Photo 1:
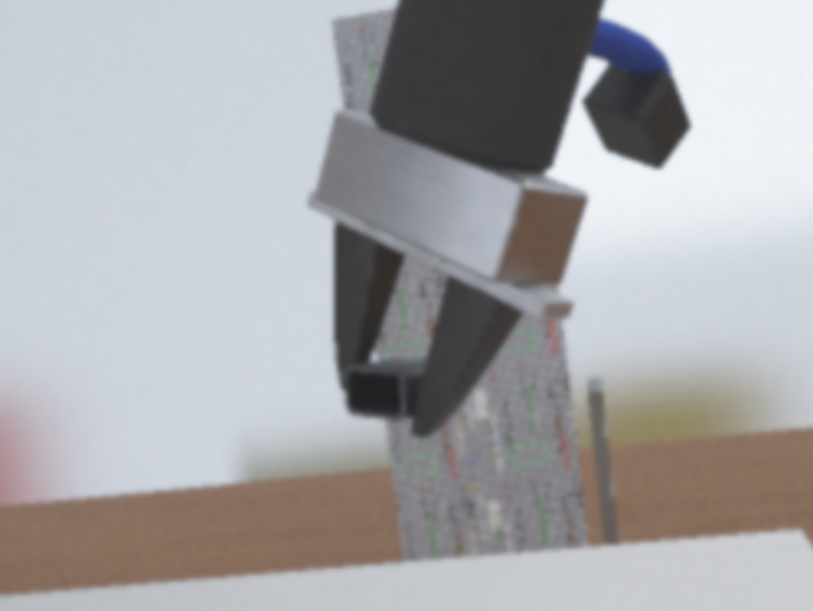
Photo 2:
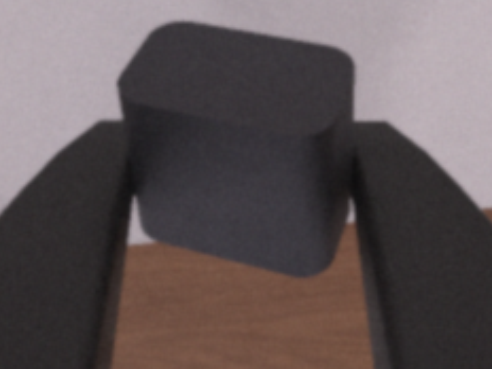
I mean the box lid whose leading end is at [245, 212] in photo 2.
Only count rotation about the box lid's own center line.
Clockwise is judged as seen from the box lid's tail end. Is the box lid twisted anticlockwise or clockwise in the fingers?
clockwise
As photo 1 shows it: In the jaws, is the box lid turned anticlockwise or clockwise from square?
anticlockwise
